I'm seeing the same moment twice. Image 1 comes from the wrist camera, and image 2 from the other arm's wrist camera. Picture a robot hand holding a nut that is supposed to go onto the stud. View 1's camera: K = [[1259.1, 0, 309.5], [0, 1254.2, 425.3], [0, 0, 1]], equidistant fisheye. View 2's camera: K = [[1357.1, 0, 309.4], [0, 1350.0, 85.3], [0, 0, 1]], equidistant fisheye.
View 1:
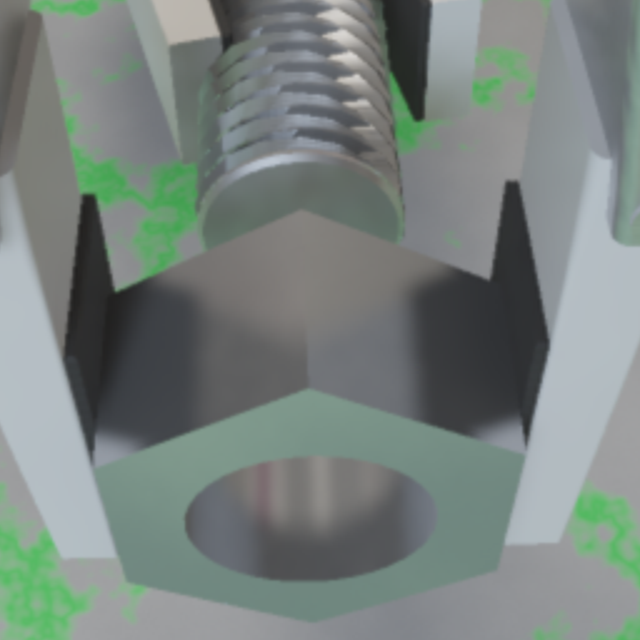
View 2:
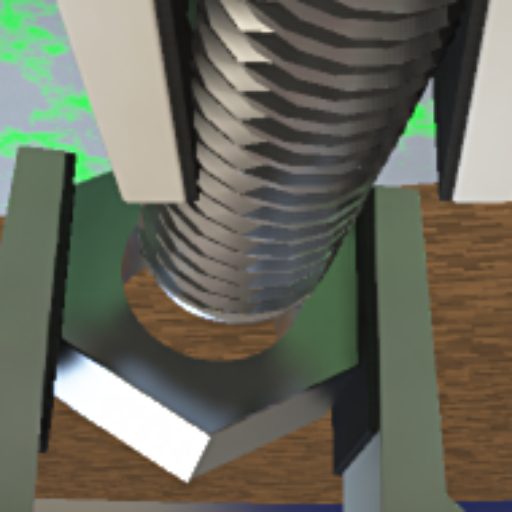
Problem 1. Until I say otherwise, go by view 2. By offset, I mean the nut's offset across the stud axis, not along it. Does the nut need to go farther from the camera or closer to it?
Closer to the camera, by 2.1 mm.
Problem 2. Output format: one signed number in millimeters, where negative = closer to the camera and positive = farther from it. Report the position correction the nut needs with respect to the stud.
-2.1
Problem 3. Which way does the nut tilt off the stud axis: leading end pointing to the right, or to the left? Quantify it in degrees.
0 degrees
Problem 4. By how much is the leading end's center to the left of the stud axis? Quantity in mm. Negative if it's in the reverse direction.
+0.7
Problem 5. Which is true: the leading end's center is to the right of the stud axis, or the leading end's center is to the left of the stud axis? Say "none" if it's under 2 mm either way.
none
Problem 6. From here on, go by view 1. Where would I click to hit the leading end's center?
[304, 354]
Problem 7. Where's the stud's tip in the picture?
[301, 232]
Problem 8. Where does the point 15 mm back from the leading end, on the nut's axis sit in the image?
[309, 476]
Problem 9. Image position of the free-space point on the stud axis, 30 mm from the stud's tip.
[309, 460]
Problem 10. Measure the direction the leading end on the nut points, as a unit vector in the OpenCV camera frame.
[-0.03, -0.83, 0.56]
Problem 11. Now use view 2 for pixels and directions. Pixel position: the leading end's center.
[214, 274]
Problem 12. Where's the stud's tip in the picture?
[234, 236]
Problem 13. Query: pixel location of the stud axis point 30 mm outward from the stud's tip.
[198, 331]
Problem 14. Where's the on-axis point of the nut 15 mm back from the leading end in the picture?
[198, 318]
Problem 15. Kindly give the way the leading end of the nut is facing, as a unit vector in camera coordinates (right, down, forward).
[0.21, -0.54, -0.82]
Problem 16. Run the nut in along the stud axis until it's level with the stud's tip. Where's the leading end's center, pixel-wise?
[234, 220]
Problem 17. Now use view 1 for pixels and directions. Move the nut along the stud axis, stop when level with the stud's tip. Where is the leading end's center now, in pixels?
[300, 245]
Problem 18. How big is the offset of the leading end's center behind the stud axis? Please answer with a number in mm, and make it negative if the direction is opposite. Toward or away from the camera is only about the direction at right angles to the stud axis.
+2.2
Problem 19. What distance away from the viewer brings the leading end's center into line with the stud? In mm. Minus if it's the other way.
-2.2
